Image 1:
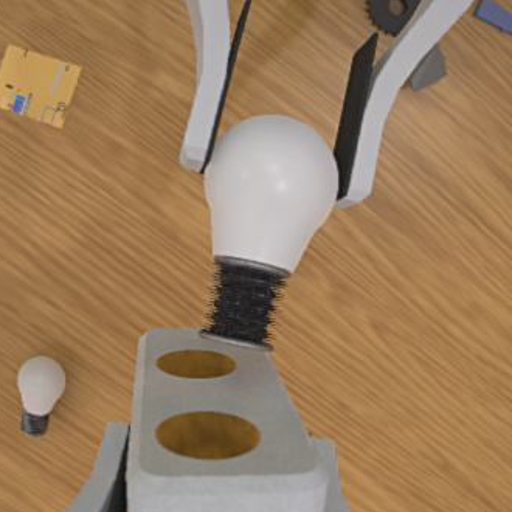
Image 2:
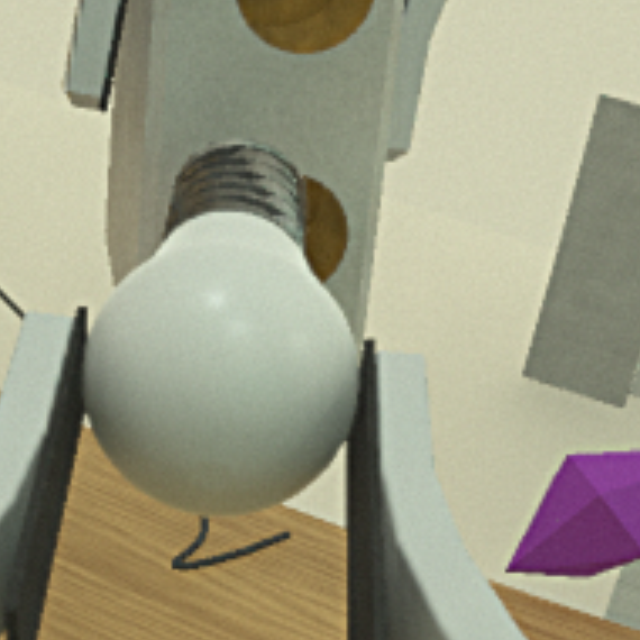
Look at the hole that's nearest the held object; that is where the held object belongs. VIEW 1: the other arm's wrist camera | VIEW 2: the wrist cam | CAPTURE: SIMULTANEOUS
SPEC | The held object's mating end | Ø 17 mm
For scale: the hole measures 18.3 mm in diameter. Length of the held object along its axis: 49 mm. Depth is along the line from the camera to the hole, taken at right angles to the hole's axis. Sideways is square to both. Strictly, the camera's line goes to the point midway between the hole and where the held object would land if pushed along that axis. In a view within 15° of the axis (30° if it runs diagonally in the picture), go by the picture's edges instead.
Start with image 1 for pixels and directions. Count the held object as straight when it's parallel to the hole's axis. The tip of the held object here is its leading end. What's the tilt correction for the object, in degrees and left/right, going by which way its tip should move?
9.5° right
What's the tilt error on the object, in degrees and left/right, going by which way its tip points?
9.5° left
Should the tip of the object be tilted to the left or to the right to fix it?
The tip should be tilted to the right.
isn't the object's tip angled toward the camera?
yes
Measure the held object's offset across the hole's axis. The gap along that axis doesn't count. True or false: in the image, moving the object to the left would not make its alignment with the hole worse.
True
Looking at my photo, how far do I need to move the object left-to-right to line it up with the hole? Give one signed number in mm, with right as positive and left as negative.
-8.2 mm
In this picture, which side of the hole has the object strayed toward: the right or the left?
It has strayed toward the right.
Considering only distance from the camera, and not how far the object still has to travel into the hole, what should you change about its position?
Move it farther from the camera
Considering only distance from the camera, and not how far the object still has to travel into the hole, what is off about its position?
It is too close to the camera
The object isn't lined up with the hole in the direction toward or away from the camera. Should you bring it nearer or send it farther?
Farther
